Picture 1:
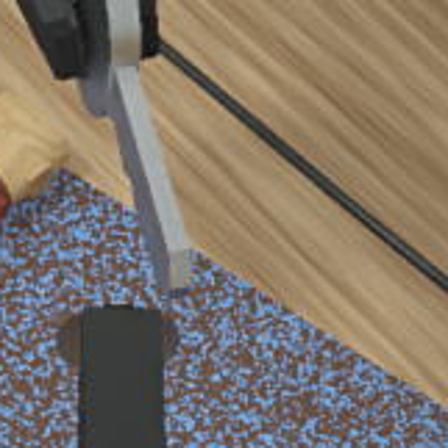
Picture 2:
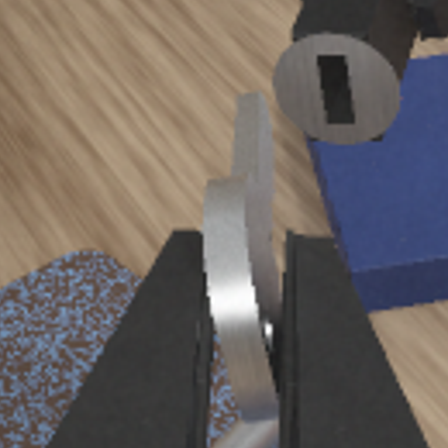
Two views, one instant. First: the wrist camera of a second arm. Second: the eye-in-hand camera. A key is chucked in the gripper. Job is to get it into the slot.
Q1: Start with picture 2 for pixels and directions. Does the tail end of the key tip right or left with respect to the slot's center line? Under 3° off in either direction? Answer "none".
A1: Right

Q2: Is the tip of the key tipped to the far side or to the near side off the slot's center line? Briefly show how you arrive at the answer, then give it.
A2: Tip at (257, 115)
30 mm back along its center line: (250, 261)
If it were straight, that would be at (176, 302)
The difference has a component of 57.1 px to the near side
At about 8.13 px/mm, that's 57.1 / 8.13 = 7.0 mm
Its tail end leans asin(7.0 / 30) = 13° that way, so its tip points to the far side
Final answer: Far side

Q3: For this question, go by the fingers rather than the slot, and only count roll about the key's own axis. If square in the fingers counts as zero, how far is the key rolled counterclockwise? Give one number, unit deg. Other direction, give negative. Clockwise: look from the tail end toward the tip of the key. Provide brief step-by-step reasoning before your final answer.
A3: Across its tip, its midline runs from (245, 117) to (269, 113)
Square in the fingers, that would run from (245, 114) to (269, 115)
So it's rolled about 14° counterclockwise
Final answer: 14
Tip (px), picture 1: (179, 292)
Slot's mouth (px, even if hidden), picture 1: (118, 342)
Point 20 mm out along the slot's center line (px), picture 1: (115, 198)
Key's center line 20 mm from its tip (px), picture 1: (134, 139)
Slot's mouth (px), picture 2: (336, 90)
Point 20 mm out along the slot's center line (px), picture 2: (293, 204)
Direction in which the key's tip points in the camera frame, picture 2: [-0.01, -0.55, 0.84]
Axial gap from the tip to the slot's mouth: 6.3 mm
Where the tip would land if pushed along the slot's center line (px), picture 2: (271, 81)
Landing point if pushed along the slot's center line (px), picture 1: (181, 339)
